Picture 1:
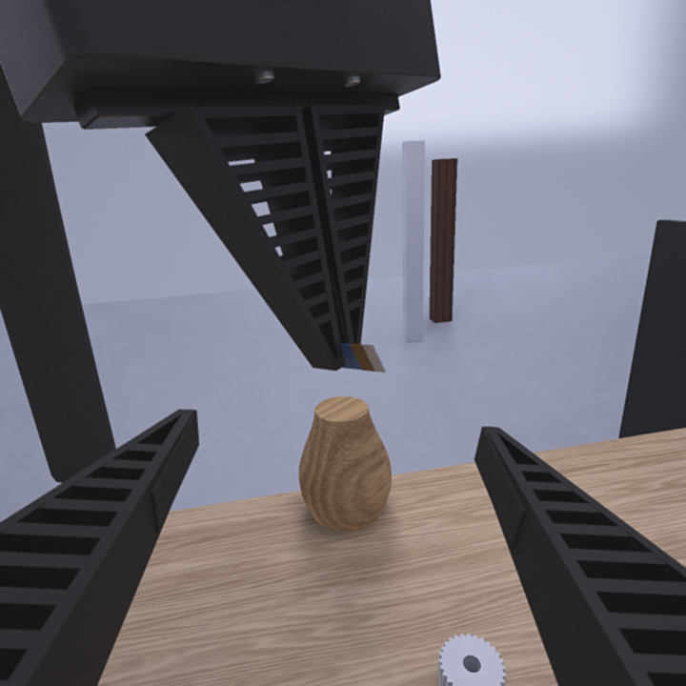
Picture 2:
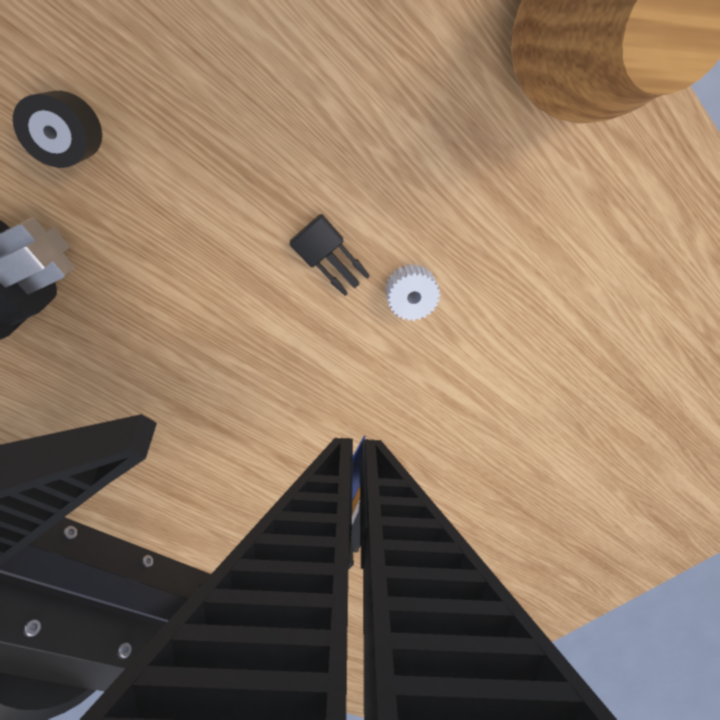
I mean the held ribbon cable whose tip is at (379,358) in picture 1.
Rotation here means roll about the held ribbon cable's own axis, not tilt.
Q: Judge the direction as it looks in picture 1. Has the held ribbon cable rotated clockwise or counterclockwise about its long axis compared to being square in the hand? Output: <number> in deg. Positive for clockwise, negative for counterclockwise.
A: -17

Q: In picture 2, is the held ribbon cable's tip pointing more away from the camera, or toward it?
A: Away

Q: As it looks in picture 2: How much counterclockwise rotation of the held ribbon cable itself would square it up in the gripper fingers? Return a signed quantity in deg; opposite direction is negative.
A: 17

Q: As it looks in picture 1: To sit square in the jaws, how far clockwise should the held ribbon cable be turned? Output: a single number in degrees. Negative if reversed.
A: 17
